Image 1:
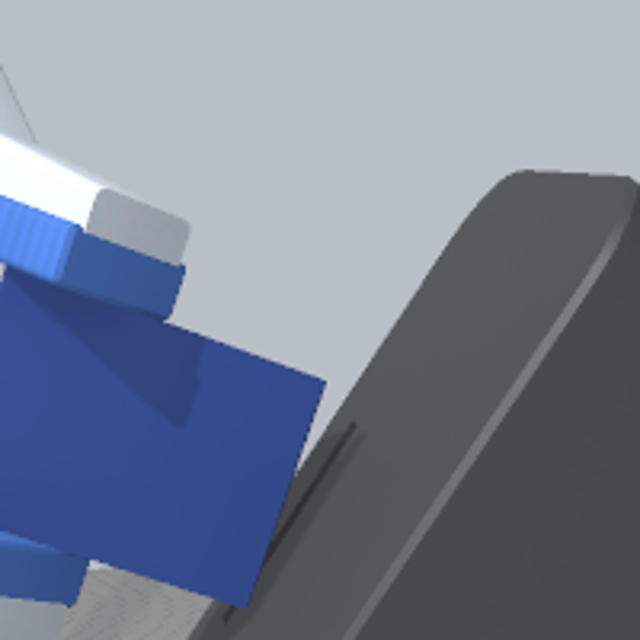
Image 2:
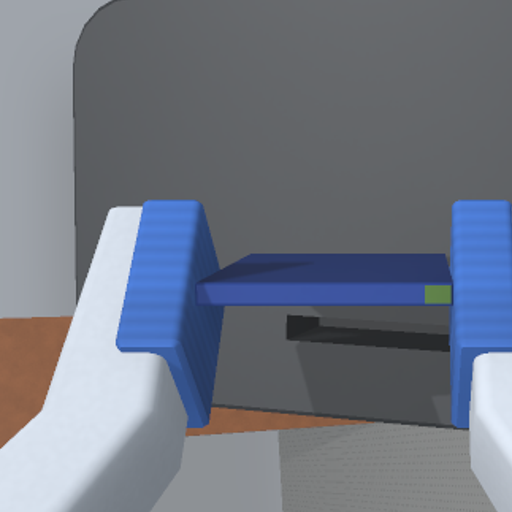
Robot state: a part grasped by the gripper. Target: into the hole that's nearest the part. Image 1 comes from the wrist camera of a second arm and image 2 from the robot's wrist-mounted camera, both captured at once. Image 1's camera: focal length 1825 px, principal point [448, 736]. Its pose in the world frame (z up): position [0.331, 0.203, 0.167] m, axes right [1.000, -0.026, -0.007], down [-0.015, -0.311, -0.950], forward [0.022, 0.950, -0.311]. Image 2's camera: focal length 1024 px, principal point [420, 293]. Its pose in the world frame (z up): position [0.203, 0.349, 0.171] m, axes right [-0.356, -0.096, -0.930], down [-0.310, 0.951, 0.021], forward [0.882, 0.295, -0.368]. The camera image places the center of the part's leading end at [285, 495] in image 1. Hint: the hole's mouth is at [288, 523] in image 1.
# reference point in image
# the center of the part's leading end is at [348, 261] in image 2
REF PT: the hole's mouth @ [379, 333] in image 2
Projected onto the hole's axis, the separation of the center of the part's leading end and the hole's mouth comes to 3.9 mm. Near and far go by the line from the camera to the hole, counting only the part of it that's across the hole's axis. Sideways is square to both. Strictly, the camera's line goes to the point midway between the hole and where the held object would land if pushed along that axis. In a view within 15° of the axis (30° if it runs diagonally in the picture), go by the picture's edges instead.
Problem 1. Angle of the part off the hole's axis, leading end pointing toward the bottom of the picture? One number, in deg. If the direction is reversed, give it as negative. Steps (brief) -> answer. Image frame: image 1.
Leading end at [285, 495]
20 mm back along its center line: [91, 429]
If it were straight, that would be at [112, 383]
The difference has a component of 50.1 px toward the bottom of the picture
At about 10.4 px/mm, that's 50.1 / 10.4 = 4.8 mm
Its tail end leans asin(4.8 / 20) = 14° that way, so its leading end points toward the top of the picture
Answer: -14
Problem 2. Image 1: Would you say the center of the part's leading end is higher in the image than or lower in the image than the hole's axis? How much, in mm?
2.3 mm higher
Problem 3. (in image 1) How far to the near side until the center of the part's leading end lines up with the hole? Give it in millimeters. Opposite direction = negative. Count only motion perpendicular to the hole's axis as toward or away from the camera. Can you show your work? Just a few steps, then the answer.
Image 1: leading end at [285, 495], hole at [288, 523]
Image 2: leading end at [348, 261], hole at [379, 333]
Let g be the gap along the axis, d the offset away from image 1's camera, and s the offset downward in image 1
s ≈ -2.3 mm
In image 1 it looks 1.7 mm out along the axis: 0.98 g + 0.21 d = 1.7
In image 2 it looks -9.7 mm across the axis (down is positive): 0.89 d + 0.45 s = -9.7
Solving: g = 3.8 mm, d = -9.7 mm
Answer: -9.7
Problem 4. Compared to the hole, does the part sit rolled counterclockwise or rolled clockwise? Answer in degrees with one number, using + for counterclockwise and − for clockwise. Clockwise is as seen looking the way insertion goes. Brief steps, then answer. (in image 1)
Across its leading end, its midline runs from [246, 607] to [325, 380]
Matched to the hole, that would run from [246, 606] to [326, 381]
So it's rolled about 2° counterclockwise
Answer: 2
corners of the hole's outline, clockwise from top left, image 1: [352, 421], [357, 425], [224, 626], [221, 618]
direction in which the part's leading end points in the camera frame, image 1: [0.91, 0.28, 0.30]
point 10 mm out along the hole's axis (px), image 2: [355, 347]
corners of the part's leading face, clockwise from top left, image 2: [251, 253], [445, 253], [445, 270], [251, 270]
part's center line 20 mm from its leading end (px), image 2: [334, 280]
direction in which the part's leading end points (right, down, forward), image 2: [0.00, -0.13, 0.99]
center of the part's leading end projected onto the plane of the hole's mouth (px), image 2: [357, 259]
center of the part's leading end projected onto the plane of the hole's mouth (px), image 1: [317, 516]
